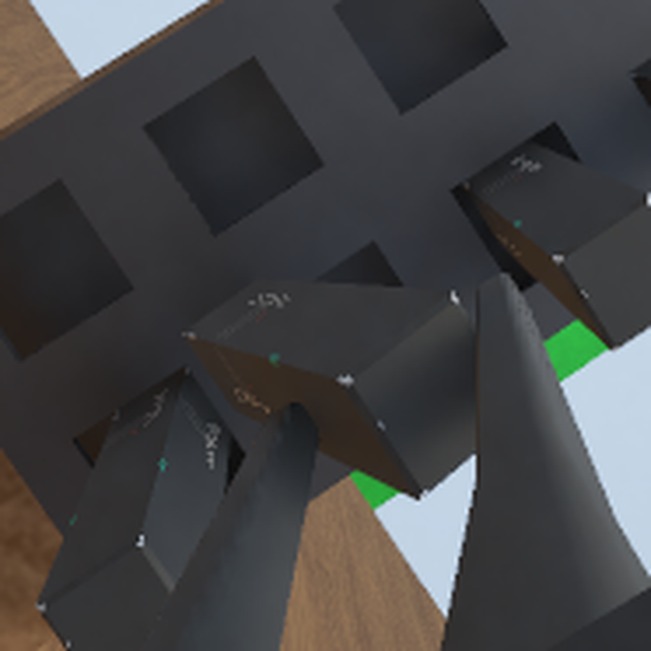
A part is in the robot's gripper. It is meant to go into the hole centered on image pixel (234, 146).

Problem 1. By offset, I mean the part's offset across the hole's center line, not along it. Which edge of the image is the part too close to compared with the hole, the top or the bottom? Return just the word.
bottom
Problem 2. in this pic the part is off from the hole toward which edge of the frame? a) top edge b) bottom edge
b
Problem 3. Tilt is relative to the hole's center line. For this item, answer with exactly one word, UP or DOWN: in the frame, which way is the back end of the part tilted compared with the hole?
UP
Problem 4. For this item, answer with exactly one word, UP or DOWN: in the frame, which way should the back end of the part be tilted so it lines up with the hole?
DOWN
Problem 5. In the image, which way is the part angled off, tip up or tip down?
Tip down
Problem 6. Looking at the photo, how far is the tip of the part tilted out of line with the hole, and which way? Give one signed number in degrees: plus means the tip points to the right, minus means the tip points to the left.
-14°
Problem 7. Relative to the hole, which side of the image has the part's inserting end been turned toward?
Left
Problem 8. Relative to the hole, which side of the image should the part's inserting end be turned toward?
Right
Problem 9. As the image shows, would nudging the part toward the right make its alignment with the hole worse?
Yes
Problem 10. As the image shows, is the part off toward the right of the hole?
Yes
